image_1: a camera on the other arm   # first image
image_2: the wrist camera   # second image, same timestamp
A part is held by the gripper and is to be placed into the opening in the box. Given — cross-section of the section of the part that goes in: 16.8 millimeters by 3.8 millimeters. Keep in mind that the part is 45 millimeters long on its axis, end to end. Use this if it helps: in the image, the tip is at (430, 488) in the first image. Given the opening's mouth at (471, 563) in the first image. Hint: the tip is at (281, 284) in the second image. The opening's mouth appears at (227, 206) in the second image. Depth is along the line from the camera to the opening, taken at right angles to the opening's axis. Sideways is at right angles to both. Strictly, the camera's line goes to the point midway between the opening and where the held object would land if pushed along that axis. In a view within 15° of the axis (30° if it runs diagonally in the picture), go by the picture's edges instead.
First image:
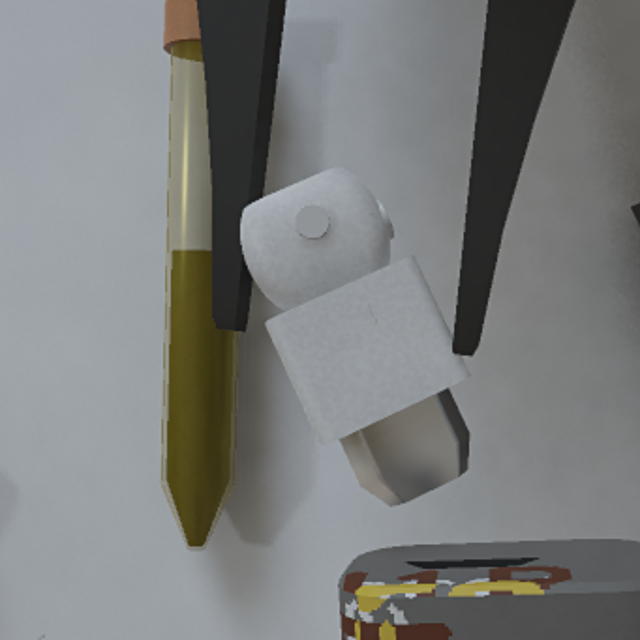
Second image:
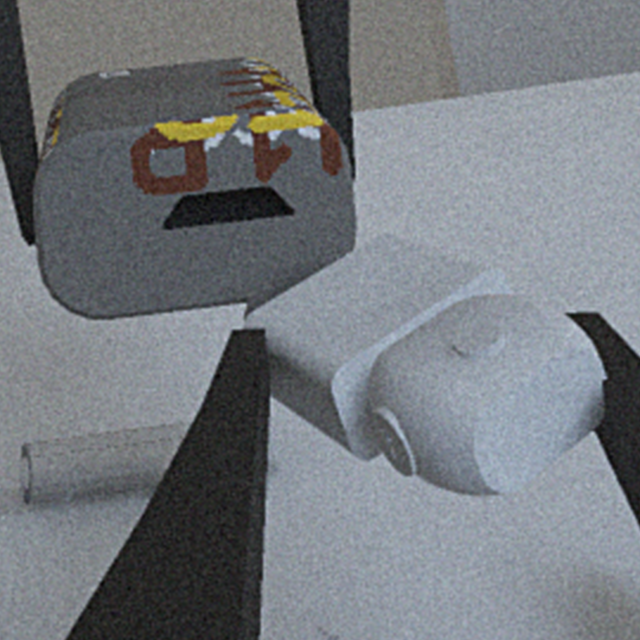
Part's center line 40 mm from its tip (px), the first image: (307, 222)
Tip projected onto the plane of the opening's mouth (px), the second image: (270, 260)
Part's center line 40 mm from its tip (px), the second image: (504, 397)
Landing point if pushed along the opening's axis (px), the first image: (435, 551)
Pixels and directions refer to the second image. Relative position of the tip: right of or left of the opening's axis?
Right
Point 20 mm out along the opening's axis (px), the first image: (459, 404)
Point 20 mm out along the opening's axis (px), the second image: (247, 259)
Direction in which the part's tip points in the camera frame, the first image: [0.42, 0.91, -0.05]
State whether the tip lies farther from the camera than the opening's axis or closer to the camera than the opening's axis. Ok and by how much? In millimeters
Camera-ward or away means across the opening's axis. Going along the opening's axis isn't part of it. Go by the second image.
Farther, 8.4 mm
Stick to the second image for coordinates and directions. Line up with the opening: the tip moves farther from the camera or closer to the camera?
Closer
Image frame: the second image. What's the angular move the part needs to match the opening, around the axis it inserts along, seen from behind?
14.7 degrees clockwise
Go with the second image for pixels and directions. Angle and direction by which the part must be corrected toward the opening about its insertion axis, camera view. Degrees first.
14.7° clockwise
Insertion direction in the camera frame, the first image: [0.07, 1.00, -0.04]
